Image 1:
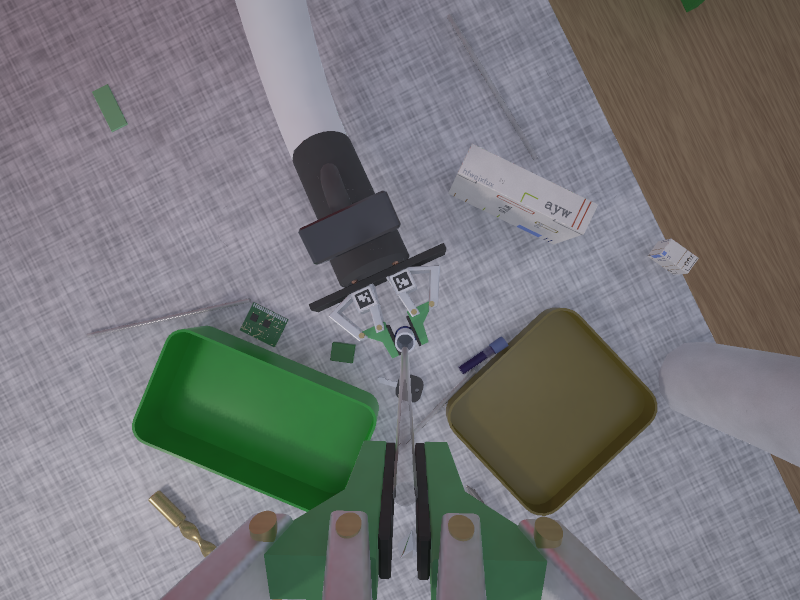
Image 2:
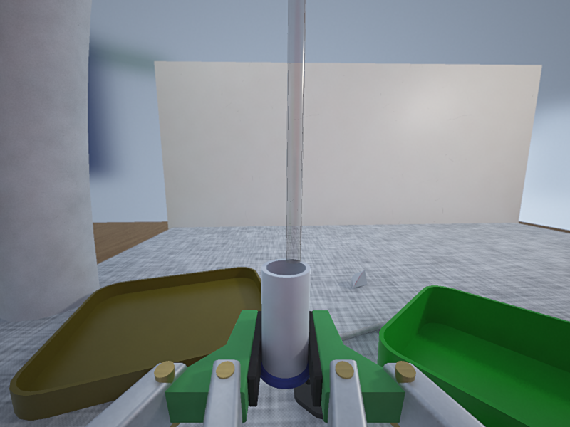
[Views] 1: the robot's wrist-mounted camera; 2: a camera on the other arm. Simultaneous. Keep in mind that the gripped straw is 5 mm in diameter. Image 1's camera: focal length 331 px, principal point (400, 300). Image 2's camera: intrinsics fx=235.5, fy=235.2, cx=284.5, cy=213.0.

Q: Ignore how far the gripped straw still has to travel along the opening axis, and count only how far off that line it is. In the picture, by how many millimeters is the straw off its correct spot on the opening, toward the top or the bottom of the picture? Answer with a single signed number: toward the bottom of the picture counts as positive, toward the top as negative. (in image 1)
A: +5 mm

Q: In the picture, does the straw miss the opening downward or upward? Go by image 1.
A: It misses downward in the picture.
